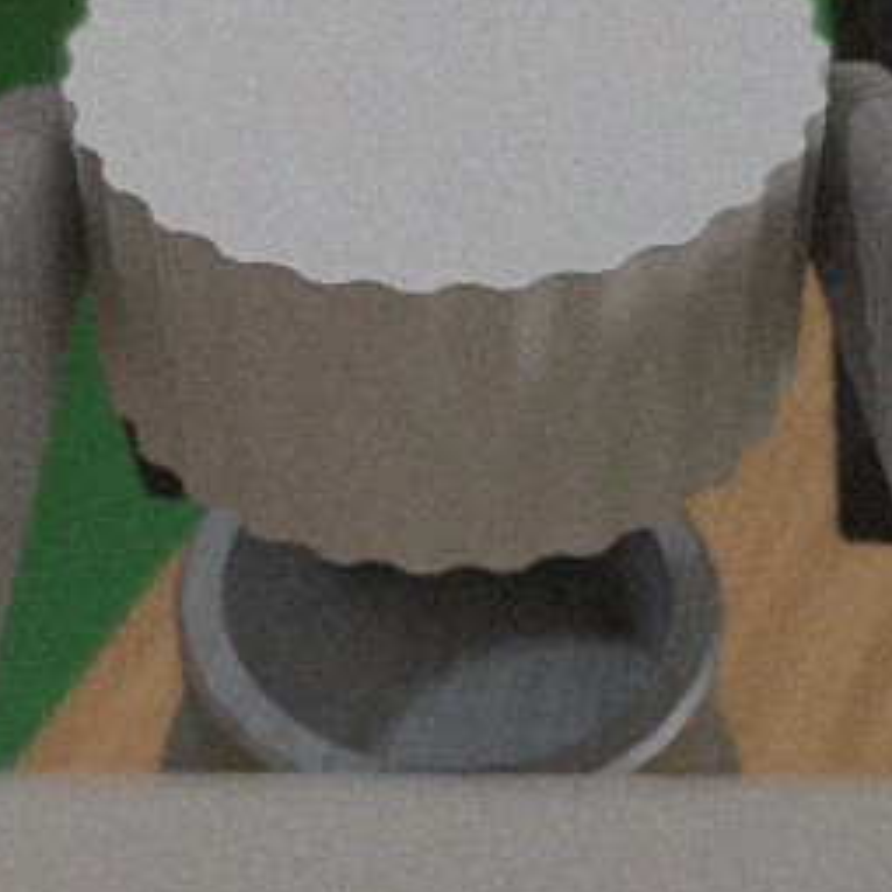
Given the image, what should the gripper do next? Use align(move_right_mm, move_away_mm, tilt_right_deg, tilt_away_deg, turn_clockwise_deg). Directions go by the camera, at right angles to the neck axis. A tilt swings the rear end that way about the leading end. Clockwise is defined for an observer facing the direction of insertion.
align(-0.1, 0.0, 0, 0, 0)
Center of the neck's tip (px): (443, 584)
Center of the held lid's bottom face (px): (441, 314)
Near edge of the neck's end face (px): (446, 803)
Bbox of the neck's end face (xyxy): [183, 404, 713, 801]
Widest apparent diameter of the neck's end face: 530 px
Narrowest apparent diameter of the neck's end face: 397 px
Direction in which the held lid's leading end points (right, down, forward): [0.09, 0.79, 0.60]
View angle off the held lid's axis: 49 degrees
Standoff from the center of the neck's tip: 27.3 mm
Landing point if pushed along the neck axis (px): (445, 584)
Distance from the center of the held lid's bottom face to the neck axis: 0.1 mm
